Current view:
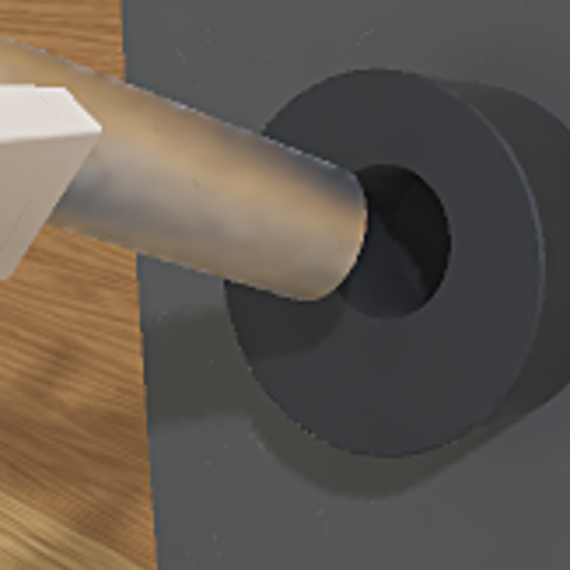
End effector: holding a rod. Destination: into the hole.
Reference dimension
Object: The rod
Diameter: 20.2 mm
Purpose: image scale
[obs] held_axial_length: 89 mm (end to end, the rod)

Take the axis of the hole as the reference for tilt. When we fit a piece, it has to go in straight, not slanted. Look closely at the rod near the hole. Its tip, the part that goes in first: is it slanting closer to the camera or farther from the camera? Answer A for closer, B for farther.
A
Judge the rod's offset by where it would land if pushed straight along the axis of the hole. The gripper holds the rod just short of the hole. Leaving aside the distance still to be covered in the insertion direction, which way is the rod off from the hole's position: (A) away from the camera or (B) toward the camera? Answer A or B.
A
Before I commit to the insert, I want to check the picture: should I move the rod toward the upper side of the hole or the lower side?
Move it toward the lower side in the picture.
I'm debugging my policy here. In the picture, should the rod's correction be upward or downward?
Downward
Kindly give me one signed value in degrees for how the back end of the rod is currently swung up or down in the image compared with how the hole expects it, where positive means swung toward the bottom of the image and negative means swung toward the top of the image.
-17°
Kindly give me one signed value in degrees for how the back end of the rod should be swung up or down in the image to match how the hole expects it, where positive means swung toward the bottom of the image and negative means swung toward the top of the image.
+17°
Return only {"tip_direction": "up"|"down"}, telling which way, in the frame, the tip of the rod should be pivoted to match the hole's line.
{"tip_direction": "up"}
